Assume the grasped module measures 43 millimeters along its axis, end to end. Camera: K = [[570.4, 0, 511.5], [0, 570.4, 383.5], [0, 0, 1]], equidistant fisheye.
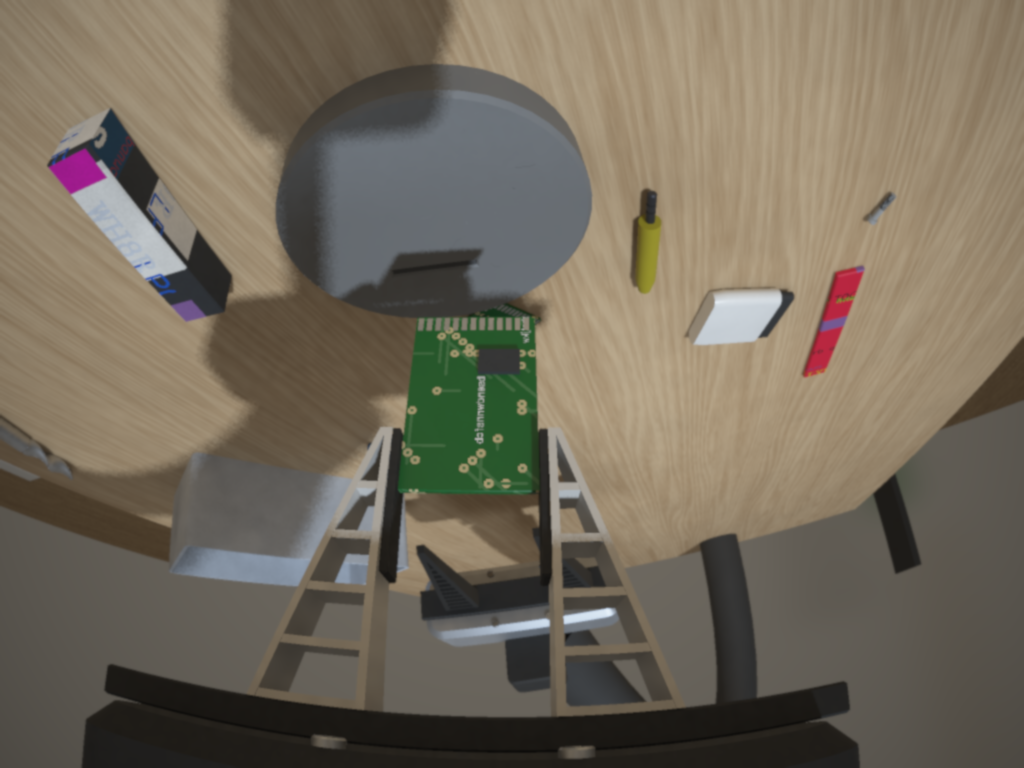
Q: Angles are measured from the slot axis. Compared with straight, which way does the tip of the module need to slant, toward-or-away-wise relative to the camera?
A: Toward the camera

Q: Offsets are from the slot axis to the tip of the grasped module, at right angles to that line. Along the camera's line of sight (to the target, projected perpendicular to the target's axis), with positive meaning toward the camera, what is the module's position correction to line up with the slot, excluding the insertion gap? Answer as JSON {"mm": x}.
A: {"mm": -36}

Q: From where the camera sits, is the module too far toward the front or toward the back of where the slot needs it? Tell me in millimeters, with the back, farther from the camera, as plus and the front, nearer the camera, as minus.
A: -36 mm

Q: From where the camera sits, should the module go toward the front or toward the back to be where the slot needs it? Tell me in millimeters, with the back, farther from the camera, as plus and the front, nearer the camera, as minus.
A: +36 mm

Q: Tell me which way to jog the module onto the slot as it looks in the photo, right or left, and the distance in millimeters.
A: Left, 10 millimeters

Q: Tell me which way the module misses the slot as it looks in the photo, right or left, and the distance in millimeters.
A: Right, 10 millimeters

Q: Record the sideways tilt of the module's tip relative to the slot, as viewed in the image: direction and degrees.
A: Right, 7°

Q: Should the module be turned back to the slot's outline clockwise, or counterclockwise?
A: counterclockwise

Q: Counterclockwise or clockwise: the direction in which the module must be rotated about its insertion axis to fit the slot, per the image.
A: counterclockwise

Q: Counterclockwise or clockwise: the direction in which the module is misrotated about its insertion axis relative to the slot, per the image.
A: clockwise
